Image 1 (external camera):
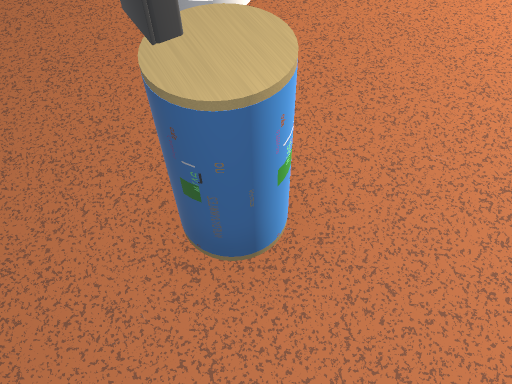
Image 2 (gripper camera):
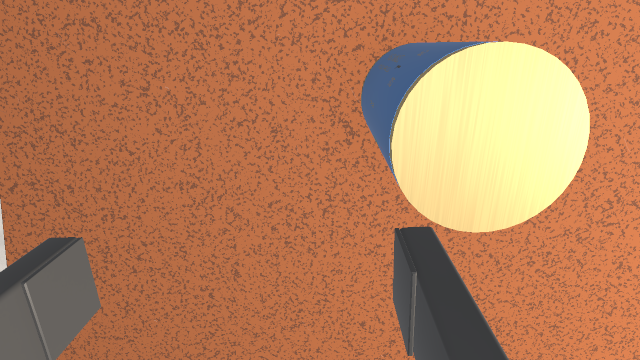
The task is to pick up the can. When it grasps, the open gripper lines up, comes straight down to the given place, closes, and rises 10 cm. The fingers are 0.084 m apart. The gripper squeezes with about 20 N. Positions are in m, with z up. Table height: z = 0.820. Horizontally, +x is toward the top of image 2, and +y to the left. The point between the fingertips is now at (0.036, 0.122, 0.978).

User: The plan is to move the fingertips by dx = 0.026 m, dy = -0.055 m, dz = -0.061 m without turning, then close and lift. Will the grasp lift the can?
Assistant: No.
